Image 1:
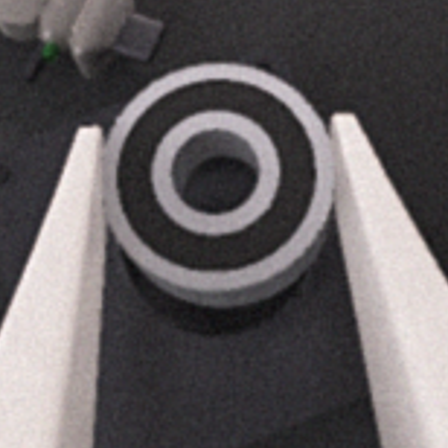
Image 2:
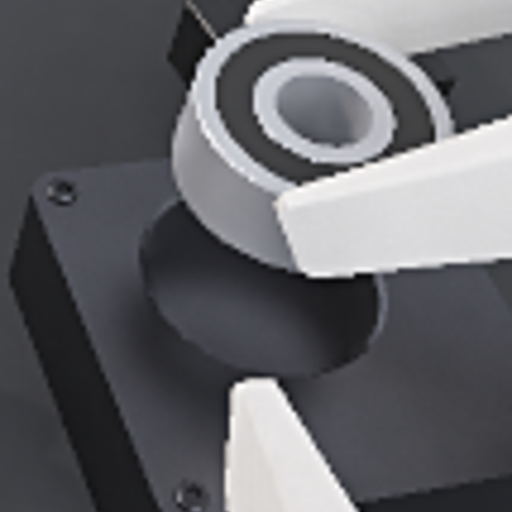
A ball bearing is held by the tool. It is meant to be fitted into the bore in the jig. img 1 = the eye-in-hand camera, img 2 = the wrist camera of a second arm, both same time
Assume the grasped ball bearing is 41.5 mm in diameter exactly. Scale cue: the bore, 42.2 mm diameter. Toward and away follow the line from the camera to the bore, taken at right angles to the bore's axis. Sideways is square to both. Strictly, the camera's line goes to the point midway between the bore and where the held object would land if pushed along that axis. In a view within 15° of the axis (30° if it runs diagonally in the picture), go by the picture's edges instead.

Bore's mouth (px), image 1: (216, 228)
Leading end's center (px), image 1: (223, 195)
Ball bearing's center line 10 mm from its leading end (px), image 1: (218, 179)
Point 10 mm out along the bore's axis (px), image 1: (212, 217)
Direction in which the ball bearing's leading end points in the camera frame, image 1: [0.13, 0.42, 0.90]
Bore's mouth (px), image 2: (263, 274)
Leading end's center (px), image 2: (295, 173)
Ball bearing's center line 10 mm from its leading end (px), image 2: (314, 132)
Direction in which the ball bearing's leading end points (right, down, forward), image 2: [-0.09, 0.60, 0.79]
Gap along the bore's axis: 22.9 mm
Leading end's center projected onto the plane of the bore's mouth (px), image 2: (255, 261)
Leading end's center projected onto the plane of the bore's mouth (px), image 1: (229, 222)
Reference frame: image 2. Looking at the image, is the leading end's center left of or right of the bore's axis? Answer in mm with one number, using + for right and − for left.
-2.1
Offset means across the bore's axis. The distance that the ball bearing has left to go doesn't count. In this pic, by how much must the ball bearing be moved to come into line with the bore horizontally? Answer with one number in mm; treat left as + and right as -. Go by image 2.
-2.1 mm
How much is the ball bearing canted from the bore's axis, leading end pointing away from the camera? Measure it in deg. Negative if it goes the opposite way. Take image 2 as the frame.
2.2
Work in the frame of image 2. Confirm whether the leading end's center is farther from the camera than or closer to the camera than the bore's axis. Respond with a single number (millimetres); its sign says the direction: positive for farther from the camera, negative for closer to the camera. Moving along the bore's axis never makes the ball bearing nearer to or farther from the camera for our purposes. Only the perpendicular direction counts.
2.2
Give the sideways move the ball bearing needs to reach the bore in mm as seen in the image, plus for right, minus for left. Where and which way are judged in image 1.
-2.8 mm
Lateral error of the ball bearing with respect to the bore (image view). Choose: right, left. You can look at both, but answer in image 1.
Right
